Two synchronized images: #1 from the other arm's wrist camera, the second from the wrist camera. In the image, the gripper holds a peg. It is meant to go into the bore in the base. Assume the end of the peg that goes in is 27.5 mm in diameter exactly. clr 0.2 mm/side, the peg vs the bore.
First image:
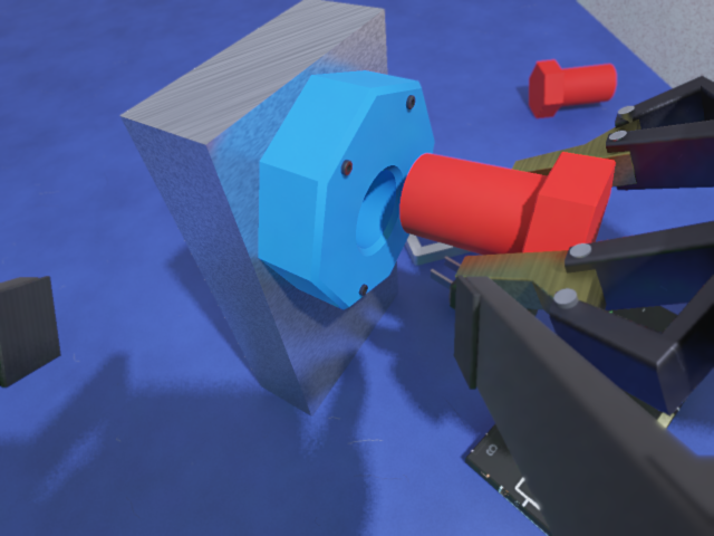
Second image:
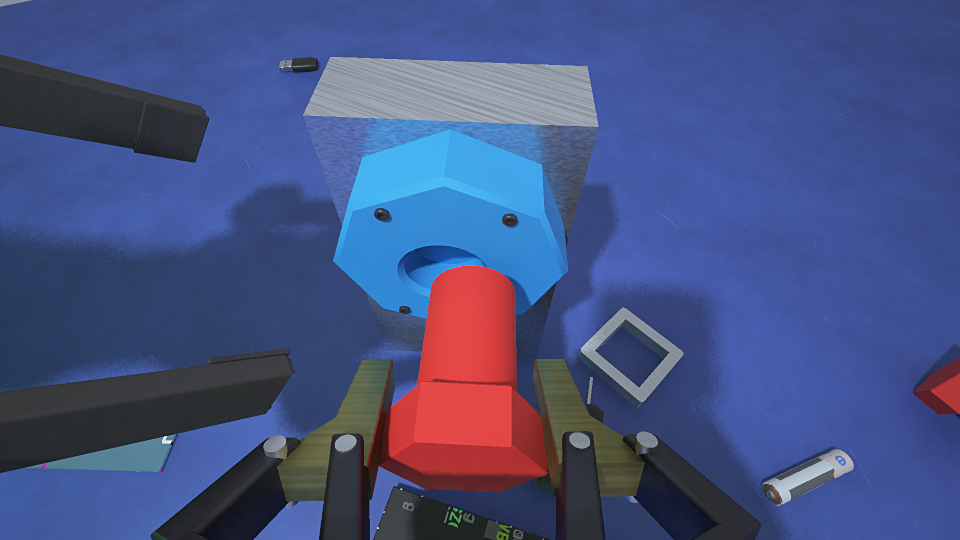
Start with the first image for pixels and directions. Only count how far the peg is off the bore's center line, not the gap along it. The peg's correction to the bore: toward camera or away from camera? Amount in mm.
Toward camera, 5.4 mm.
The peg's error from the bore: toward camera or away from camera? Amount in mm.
Away from camera, 5.4 mm.
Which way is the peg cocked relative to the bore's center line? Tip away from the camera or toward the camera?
away
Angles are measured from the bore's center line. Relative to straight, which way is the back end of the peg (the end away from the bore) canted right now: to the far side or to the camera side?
Camera side
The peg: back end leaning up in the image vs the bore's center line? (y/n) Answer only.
yes
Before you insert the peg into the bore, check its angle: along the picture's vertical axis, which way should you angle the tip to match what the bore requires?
Up
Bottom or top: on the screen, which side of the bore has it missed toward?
top
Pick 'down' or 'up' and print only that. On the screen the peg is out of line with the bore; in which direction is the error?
up
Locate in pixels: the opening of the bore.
x=381, y=211
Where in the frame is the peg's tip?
x=419, y=194
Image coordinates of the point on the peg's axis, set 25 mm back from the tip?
x=491, y=211
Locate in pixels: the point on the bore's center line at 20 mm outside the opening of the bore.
x=435, y=230
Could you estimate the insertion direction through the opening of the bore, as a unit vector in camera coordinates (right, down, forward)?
[-0.84, -0.35, 0.41]
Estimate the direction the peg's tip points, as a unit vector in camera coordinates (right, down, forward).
[-0.83, -0.29, 0.47]
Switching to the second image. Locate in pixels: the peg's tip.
x=473, y=293
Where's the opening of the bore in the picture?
x=443, y=274
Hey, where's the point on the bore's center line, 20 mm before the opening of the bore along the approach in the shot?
x=437, y=326
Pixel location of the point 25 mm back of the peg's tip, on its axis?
x=468, y=361
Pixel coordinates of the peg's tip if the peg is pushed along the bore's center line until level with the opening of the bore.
x=474, y=271
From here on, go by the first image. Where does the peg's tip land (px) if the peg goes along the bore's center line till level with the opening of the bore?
x=396, y=187
